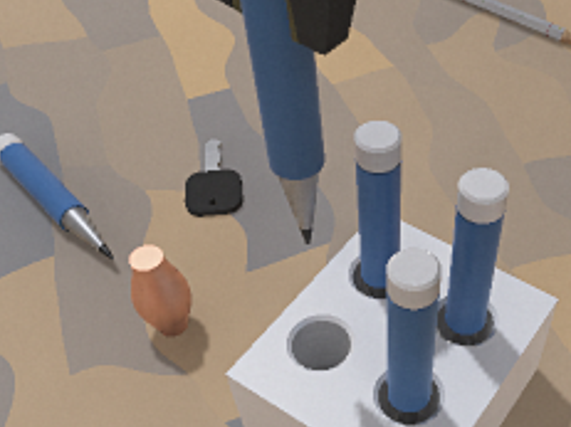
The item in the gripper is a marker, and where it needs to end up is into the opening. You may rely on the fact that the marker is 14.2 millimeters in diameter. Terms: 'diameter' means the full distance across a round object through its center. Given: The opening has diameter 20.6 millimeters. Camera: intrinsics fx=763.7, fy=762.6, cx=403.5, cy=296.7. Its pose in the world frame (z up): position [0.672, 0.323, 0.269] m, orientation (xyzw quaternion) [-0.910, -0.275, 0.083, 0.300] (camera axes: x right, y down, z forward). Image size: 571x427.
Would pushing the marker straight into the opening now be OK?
Yes. It's lined up and straight, so push it straight in.

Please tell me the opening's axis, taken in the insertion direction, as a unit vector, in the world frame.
[0.00, 0.00, -1.00]

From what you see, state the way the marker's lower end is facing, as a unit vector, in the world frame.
[0.00, 0.00, -1.00]

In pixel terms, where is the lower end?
(308, 242)

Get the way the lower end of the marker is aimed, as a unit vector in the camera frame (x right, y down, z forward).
[-0.01, 0.59, 0.81]

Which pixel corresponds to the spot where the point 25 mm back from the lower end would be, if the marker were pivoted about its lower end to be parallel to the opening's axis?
(299, 180)

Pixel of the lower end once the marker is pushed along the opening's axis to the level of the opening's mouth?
(321, 342)

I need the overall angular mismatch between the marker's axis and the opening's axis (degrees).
0
